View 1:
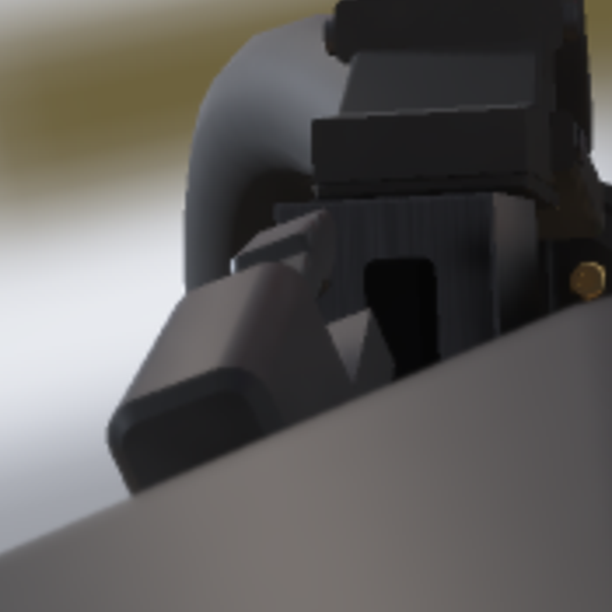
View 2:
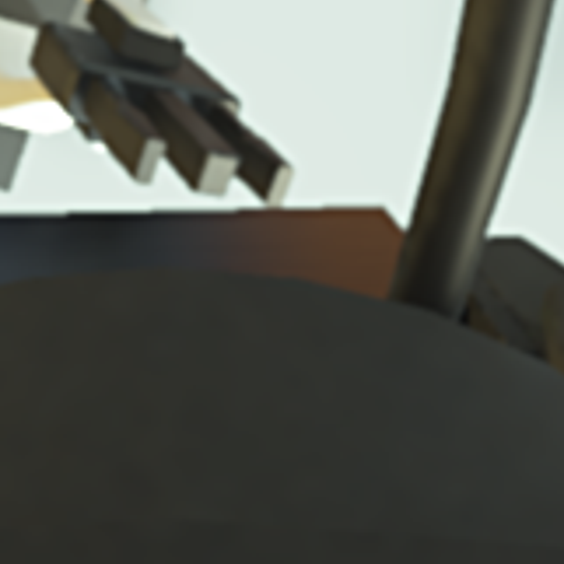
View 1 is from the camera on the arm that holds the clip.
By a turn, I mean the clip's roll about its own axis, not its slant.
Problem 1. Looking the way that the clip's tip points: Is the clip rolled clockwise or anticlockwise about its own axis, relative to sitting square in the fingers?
clockwise

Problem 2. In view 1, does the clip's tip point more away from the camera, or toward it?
away

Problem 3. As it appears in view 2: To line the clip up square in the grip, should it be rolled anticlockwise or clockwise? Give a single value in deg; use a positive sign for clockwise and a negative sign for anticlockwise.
3
